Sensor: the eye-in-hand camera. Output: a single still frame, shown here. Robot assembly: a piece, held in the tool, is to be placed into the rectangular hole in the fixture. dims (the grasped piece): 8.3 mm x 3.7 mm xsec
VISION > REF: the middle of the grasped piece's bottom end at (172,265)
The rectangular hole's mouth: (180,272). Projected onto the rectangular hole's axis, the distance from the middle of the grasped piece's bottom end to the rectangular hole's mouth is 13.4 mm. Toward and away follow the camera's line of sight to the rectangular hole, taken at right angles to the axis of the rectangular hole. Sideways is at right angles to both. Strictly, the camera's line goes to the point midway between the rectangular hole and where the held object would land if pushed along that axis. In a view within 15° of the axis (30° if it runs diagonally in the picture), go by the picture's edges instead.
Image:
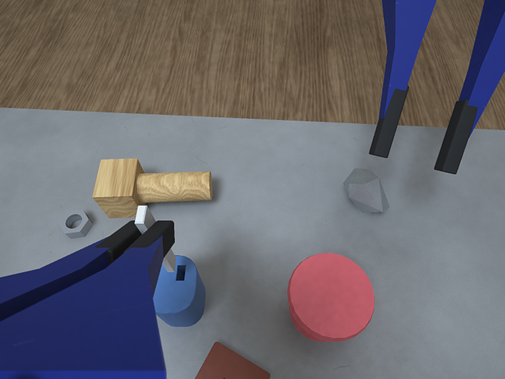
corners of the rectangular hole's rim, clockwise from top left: (177,265), (185,265), (184,280), (176,280)
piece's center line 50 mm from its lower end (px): (149,228)
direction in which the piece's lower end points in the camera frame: [0.00, 0.52, 0.85]
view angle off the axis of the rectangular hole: 21°
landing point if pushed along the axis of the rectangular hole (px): (176,272)
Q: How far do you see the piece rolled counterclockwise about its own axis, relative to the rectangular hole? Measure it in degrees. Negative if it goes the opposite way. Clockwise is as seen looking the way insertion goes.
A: 0
